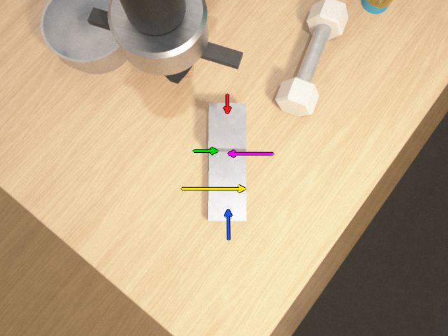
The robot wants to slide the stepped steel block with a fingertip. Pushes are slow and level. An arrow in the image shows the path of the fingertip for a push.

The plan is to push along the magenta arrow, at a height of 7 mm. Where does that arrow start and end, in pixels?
From [272, 153] to [229, 153]

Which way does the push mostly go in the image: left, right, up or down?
left

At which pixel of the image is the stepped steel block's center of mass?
[227, 152]

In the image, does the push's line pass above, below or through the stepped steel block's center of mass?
Through it

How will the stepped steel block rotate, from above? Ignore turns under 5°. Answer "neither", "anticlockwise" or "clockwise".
neither
